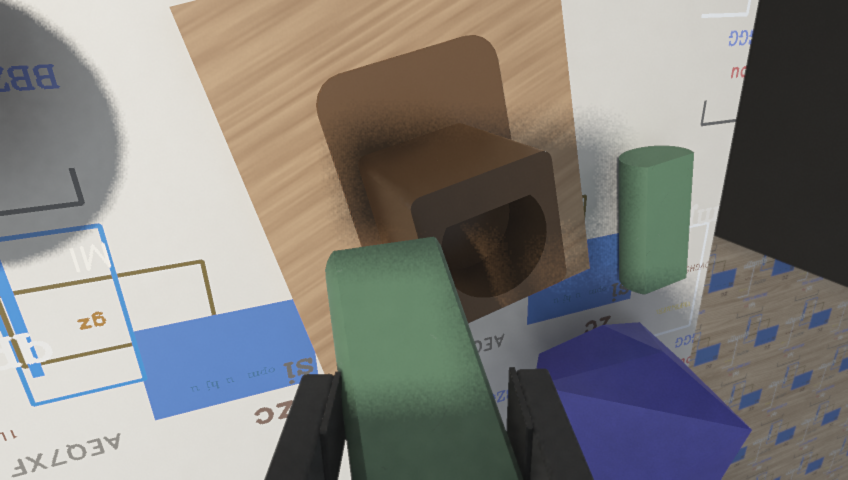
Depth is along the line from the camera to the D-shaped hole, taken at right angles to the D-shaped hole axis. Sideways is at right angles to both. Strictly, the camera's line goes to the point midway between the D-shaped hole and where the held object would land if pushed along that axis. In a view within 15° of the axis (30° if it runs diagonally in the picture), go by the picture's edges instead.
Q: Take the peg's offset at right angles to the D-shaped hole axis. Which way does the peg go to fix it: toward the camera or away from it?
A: Away from the camera, 23.7 mm.

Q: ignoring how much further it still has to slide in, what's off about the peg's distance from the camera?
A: it's too close

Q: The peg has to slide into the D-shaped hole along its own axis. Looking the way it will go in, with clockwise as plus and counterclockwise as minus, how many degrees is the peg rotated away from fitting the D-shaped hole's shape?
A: +9°

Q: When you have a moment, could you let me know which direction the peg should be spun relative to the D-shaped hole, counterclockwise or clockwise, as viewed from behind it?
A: Counterclockwise

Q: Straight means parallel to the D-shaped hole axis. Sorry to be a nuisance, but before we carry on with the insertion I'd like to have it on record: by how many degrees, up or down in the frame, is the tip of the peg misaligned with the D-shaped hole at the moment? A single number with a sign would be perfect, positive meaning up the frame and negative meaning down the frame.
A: +21°

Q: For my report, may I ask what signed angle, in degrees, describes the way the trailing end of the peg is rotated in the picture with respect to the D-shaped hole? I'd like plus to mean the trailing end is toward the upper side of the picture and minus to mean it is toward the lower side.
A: -21°

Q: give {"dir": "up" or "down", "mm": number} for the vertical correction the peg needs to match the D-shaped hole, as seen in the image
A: {"dir": "up", "mm": 23.6}

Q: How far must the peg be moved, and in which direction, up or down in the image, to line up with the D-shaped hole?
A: 23.6 mm up
